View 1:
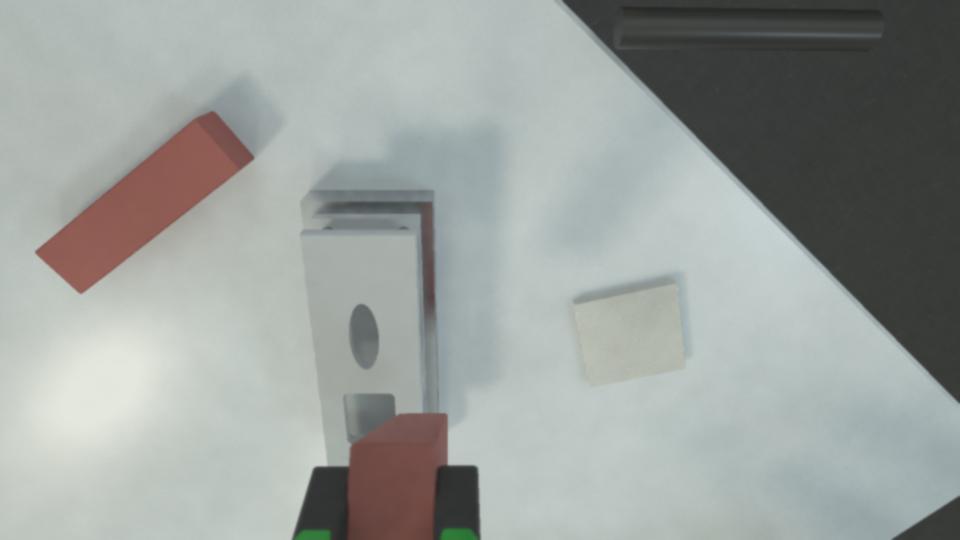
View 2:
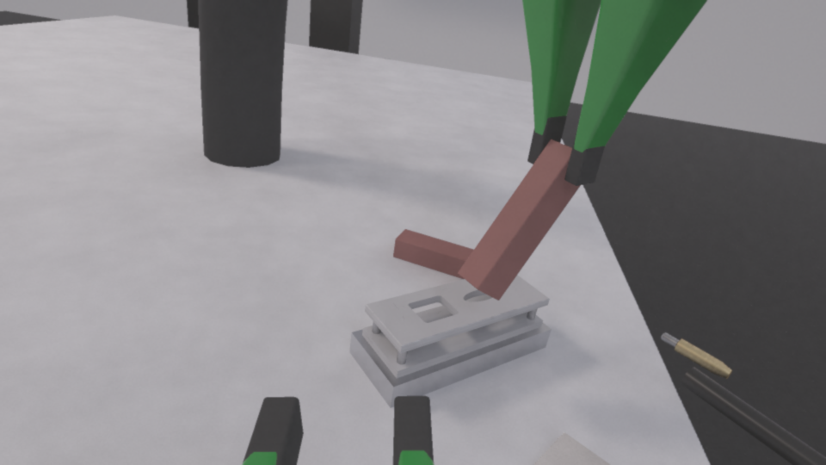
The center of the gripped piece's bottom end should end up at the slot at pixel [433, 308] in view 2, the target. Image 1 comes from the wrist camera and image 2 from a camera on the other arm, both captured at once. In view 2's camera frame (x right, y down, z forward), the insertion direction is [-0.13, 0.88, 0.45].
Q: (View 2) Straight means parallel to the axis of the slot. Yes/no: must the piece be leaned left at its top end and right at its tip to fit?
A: yes

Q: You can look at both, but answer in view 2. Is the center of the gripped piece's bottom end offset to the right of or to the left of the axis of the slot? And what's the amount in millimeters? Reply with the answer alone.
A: 20.9 mm right

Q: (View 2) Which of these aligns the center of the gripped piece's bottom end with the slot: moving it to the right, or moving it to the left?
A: Left

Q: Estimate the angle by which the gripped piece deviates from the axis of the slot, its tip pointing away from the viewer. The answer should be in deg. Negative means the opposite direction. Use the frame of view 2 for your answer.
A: -25

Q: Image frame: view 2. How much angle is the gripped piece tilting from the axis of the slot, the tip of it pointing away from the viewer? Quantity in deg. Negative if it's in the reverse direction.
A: -25

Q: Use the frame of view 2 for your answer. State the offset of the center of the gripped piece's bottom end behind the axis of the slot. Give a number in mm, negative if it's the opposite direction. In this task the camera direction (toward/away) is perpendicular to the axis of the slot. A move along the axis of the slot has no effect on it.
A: -9.2

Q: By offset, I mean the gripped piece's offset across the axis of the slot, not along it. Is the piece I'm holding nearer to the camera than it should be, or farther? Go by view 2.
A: It's nearer than it should be.

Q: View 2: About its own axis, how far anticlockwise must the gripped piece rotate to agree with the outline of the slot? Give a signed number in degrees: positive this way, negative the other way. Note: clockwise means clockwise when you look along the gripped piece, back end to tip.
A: 0
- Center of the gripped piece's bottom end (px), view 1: (422, 446)
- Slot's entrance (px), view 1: (370, 419)
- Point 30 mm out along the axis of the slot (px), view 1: (357, 477)
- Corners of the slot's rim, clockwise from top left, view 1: (342, 393), (394, 393), (397, 443), (347, 444)
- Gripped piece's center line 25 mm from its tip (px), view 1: (415, 457)
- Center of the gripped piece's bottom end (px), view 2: (478, 287)
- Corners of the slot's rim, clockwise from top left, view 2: (406, 304), (440, 294), (460, 313), (425, 323)
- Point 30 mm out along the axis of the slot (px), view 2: (441, 262)
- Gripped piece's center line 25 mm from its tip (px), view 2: (506, 246)
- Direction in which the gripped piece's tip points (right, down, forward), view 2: [-0.56, 0.82, 0.08]
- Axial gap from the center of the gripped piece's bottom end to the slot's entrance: 25.3 mm
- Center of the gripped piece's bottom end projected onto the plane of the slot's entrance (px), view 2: (469, 326)
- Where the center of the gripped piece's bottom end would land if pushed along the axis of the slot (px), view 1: (426, 399)

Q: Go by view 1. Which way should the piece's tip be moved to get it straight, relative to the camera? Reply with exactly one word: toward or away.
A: toward

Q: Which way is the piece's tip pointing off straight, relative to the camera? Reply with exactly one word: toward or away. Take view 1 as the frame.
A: away

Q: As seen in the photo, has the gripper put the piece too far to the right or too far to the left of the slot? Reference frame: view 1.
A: It has put it too far to the right.

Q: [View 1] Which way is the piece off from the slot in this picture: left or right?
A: right
